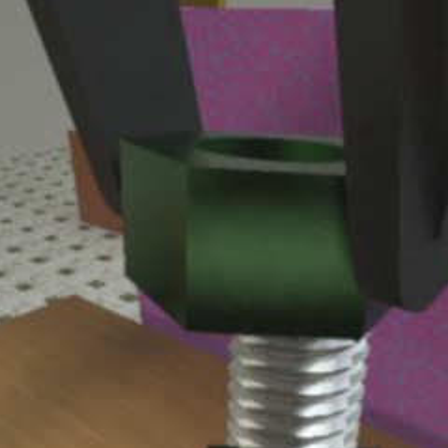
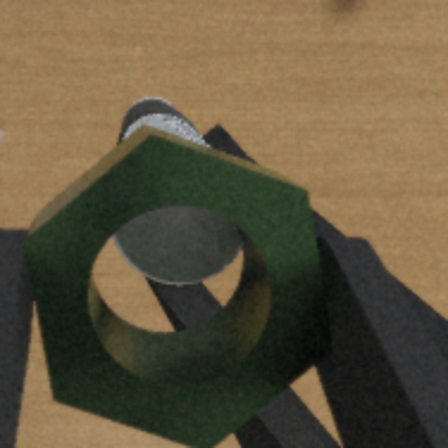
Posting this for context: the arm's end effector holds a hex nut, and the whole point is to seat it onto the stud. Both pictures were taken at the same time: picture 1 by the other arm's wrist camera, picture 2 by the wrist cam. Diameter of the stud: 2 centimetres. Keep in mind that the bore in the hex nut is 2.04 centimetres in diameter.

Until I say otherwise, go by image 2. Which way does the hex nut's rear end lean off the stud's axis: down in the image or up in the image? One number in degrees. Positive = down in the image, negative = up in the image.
0
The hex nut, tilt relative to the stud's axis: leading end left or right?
Left
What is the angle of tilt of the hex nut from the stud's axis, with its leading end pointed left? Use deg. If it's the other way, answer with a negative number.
2
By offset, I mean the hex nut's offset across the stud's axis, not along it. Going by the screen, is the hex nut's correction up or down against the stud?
The correction is up on the screen.
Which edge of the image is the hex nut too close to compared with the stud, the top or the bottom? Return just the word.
bottom
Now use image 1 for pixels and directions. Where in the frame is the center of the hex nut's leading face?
(267, 285)
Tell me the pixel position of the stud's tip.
(302, 285)
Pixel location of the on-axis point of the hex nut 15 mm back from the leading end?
(277, 166)
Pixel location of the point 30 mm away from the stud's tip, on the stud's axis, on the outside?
(320, 33)
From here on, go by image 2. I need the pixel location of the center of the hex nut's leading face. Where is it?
(167, 258)
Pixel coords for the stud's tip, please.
(179, 216)
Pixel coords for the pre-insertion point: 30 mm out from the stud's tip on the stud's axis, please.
(198, 276)
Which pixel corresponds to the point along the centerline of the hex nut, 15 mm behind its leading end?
(178, 290)
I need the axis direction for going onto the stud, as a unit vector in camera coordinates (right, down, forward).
[0.01, -0.06, 1.00]
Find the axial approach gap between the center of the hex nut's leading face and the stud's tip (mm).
1 mm
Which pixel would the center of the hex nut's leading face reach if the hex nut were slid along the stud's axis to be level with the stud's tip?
(166, 256)
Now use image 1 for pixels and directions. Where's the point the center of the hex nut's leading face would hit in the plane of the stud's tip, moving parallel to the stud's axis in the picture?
(267, 292)
